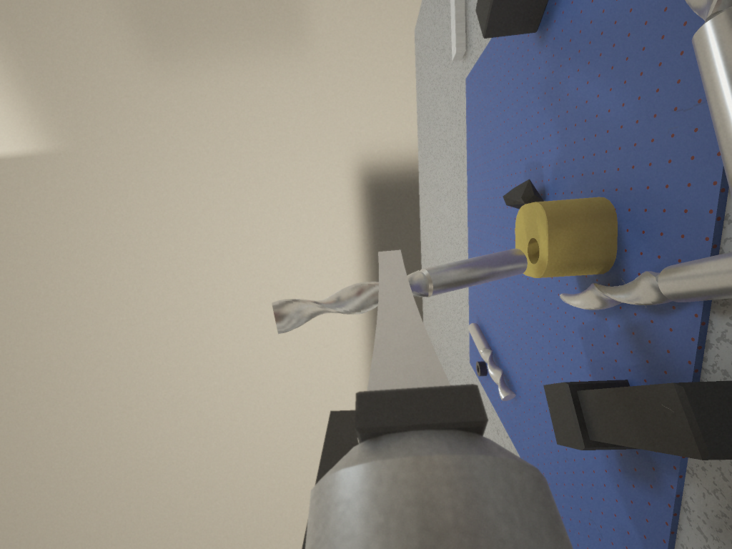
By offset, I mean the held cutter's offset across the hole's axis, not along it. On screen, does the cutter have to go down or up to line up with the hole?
Up
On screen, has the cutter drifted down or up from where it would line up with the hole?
Down
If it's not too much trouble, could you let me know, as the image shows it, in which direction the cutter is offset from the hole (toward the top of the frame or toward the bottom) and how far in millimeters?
Toward the bottom of the frame, 4.1 mm
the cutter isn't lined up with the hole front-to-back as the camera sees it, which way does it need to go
back, away from the camera
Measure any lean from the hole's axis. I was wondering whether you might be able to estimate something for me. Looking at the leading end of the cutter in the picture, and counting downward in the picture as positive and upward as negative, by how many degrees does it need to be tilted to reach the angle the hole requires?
+7°
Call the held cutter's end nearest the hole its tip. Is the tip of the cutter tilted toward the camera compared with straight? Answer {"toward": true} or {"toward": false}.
{"toward": false}
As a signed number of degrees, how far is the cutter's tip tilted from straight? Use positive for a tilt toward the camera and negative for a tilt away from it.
-21°
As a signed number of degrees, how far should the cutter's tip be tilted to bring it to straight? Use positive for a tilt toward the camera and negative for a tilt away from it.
+21°
